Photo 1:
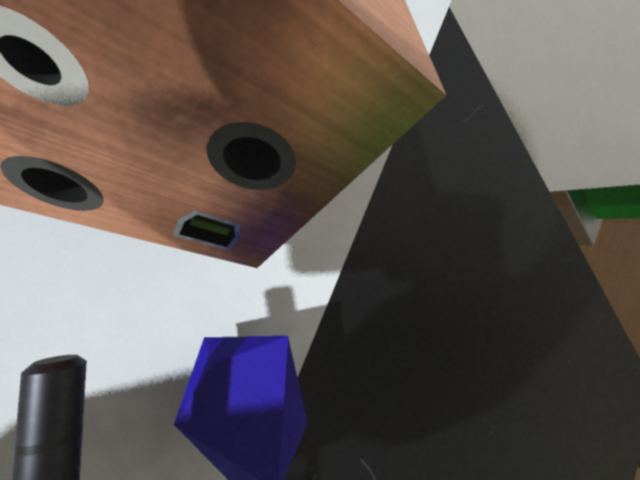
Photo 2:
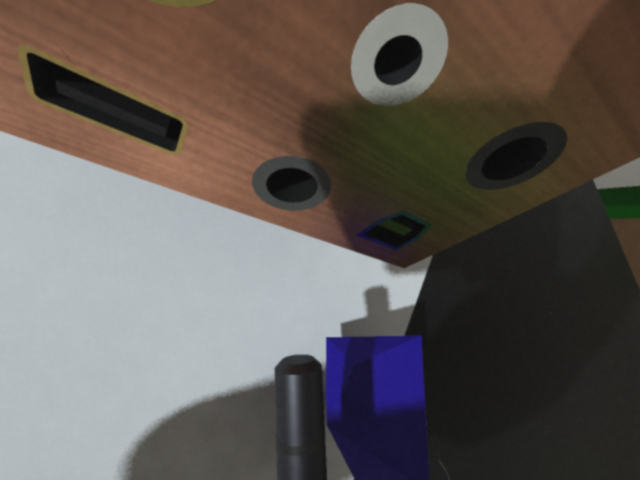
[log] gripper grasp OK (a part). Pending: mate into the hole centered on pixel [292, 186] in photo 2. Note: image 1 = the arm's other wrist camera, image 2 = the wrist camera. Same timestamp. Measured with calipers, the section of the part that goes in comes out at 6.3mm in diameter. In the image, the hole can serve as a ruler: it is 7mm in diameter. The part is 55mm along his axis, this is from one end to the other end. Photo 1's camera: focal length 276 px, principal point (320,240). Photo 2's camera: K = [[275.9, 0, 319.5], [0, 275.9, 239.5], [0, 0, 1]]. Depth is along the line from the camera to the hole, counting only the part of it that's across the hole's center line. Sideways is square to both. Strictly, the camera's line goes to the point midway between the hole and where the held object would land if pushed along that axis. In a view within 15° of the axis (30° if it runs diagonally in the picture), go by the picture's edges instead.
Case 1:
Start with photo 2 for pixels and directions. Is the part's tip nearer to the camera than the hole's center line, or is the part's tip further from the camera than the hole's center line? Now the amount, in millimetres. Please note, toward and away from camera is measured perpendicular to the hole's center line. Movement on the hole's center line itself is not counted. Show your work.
Photo 2: tip at (298,359), hole at (292,186)
Photo 1: tip at (56,359), hole at (56,186)
Let g be the gap along the axis, d the offset away from photo 2's camera, and s the offset to the right in photo 2
s ≈ 1.7 mm
In photo 2 it looks 22.6 mm out along the axis: 0.74 g + 0.67 d - 0.02 s = 22.6
In photo 1 it looks 9.3 mm across the axis (right is positive): 0.72 d + 0.69 s = 9.3
Solving: g = 20.4 mm, d = 11.3 mm
Final answer: further, 11.3 mm

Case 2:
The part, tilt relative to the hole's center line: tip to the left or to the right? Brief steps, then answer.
Tip at (298,359)
10 mm back along its center line: (300,440)
If it were straight, that would be at (295,452)
The difference has a component of 6.0 px to the right
At about 8.22 px/mm, that's 6.0 / 8.22 = 0.7 mm
Its tail end leans asin(0.7 / 10) = 4° that way, so its tip points to the left
Final answer: left

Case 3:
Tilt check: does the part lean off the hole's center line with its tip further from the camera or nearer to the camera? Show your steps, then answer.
If it were straight, the part would be seen about 82° from end-on
It's seen about 106° from end-on
Its tail end leans 106 - 82 = 24° further from the camera, so its tip points nearer to the camera
Final answer: nearer
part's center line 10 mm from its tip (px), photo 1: (50,440)
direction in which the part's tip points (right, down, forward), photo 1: [-0.05, -0.99, 0.13]
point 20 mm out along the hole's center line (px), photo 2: (284,338)
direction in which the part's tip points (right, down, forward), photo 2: [-0.05, -0.99, 0.13]
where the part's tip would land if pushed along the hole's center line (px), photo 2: (301,231)
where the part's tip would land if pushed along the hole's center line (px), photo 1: (113,231)
